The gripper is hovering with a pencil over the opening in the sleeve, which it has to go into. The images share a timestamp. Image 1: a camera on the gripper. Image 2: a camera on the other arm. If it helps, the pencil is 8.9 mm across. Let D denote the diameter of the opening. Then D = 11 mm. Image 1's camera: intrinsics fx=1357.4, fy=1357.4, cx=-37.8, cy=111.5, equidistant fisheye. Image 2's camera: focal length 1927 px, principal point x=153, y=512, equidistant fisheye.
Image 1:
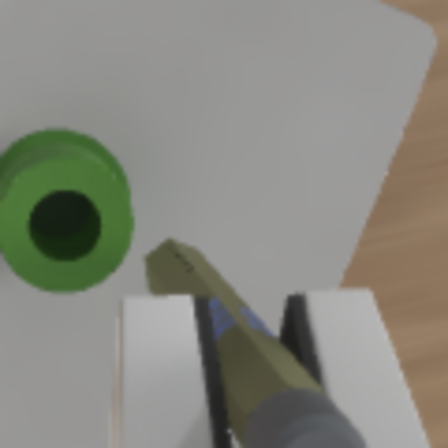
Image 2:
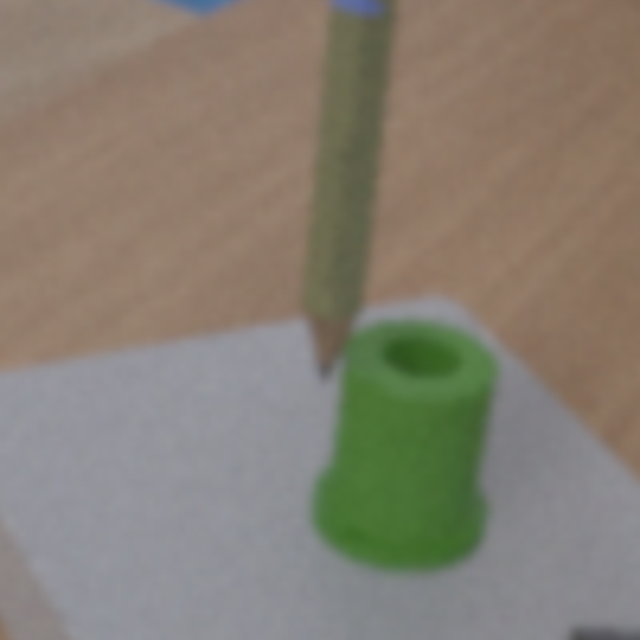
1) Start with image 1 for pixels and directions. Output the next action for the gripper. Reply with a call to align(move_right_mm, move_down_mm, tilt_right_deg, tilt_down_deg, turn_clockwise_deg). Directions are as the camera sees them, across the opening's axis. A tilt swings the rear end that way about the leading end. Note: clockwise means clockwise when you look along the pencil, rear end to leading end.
align(-14.7, -4.3, 0, 0, 0)
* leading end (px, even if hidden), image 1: x=162, y=254
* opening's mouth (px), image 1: x=65, y=225
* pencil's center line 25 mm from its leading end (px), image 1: x=186, y=287
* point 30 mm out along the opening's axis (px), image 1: x=77, y=262
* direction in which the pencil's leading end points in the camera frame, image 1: [0.02, -0.07, 1.00]
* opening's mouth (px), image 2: x=421, y=356
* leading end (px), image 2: x=324, y=380
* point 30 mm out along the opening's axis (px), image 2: x=450, y=150
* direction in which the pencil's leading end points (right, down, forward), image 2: [-0.04, 0.81, 0.59]
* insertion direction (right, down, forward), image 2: [-0.05, 0.81, 0.59]
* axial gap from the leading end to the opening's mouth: 0.2 mm
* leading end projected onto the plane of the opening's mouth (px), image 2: x=324, y=381
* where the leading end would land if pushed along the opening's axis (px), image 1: x=162, y=254
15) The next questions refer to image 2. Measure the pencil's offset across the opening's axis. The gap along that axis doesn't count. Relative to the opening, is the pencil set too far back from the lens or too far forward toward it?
Too far forward toward the lens, 9.3 mm.
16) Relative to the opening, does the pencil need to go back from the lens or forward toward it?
Back from the lens, 9.3 mm.
